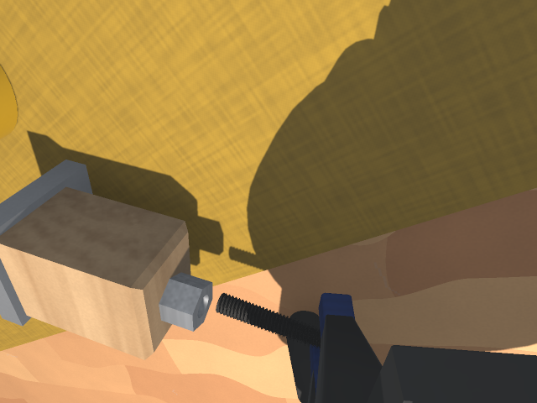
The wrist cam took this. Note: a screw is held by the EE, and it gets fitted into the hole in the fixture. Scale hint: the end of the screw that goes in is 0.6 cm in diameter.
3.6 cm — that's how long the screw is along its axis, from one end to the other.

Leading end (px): [219, 302]
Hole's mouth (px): [203, 306]
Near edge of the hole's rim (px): [199, 305]
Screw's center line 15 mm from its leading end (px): [269, 320]
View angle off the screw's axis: 76 degrees
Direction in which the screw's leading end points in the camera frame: [-0.94, -0.28, 0.21]
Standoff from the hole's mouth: 2.4 mm
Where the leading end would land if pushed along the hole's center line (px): [212, 299]
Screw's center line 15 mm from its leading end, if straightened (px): [270, 318]
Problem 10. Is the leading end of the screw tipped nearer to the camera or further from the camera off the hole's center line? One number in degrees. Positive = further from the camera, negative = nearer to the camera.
-1
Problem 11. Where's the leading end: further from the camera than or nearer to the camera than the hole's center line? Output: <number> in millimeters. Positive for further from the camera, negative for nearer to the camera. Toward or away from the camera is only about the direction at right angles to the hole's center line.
+6.0
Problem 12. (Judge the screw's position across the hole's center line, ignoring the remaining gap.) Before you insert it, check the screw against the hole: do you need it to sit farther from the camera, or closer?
Closer
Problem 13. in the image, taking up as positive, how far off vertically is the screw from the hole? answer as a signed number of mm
+2.4 mm
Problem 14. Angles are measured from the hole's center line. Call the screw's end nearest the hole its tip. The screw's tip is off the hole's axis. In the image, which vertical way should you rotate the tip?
Down
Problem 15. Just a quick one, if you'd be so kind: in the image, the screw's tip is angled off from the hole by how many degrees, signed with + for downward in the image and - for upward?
-2°
